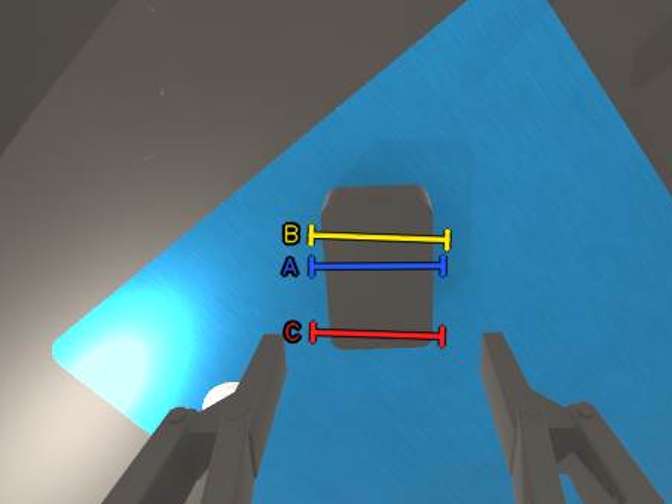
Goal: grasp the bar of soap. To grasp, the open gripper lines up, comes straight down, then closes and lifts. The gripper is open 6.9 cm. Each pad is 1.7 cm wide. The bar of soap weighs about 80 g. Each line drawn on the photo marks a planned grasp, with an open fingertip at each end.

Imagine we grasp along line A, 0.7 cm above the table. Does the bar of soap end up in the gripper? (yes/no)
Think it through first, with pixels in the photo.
Open fingertips: (311, 266) and (443, 265)
Way in: clear.
The fingers overlap it by 1.7 cm from their tips.
Width at the pads: 5.2 cm
Once gripped, the pads press on it head-on.
Weight: about 80 g
Center of mass: (379, 267), 0.2 cm horizontally from the middle of where it's gripped
The pads can hold that.
Answer: yes
